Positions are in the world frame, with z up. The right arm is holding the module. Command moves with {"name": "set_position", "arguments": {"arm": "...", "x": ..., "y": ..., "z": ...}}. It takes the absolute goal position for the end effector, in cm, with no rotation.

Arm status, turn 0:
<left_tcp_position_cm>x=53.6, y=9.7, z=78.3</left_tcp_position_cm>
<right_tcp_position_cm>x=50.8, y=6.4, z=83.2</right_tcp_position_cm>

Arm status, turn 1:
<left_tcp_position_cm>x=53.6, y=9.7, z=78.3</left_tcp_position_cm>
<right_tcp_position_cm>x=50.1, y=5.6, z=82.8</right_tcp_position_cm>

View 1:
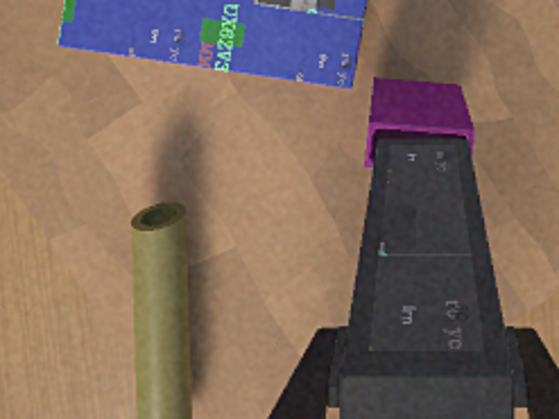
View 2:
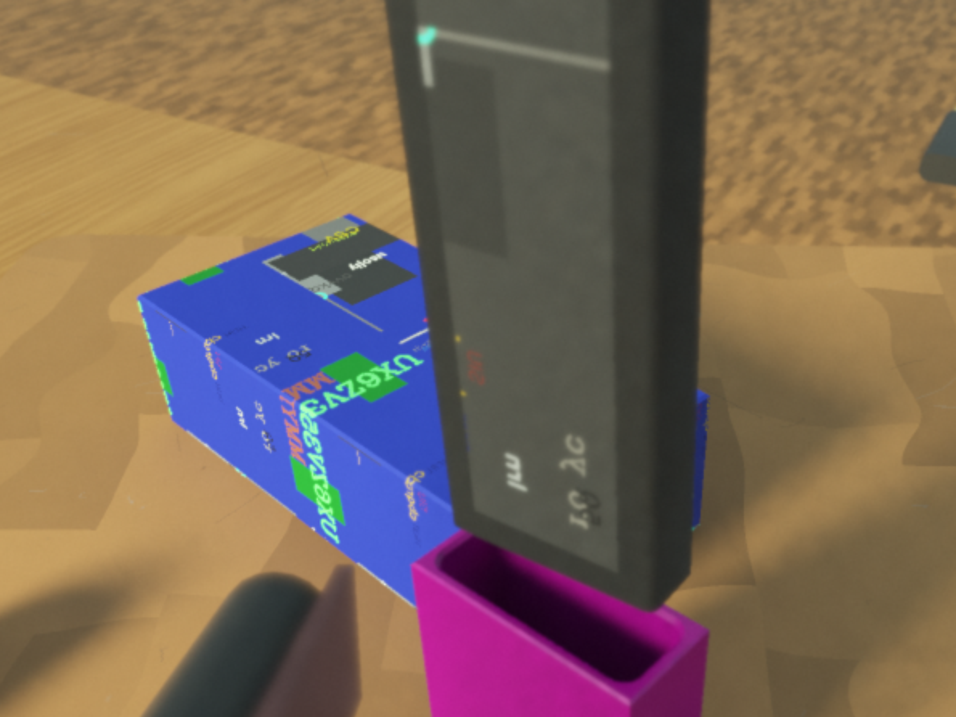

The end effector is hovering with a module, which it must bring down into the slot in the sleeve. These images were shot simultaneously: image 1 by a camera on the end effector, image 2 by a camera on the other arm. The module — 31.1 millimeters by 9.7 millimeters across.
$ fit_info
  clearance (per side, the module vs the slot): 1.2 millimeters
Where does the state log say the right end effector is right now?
x=50.1, y=5.6, z=82.8

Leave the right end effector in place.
{"name": "set_position", "arguments": {"arm": "right", "x": 50.1, "y": 5.6, "z": 82.8}}
